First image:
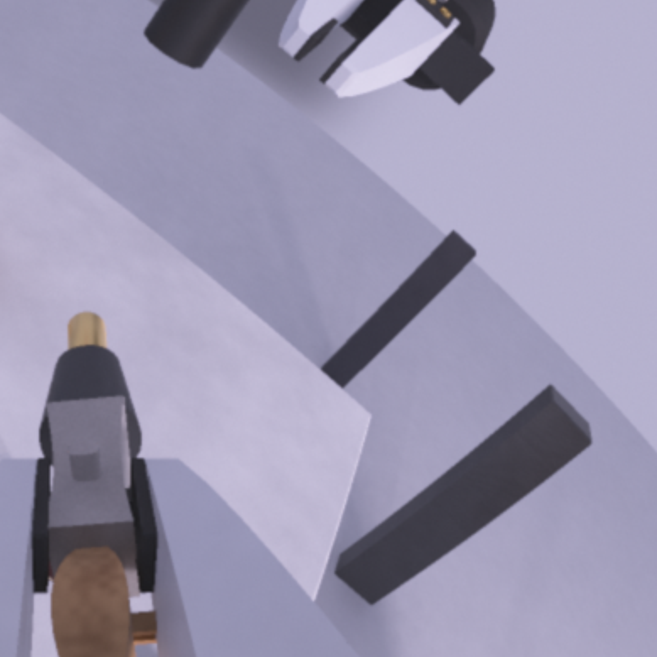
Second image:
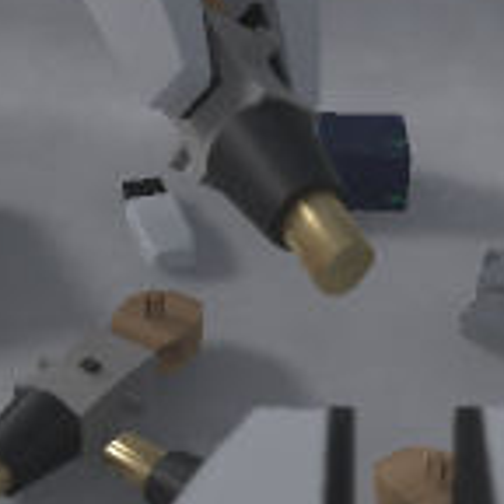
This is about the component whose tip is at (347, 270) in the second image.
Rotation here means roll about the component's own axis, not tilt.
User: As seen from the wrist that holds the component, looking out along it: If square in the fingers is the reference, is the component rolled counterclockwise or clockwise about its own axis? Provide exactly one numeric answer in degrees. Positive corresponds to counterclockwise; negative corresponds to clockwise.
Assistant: 7
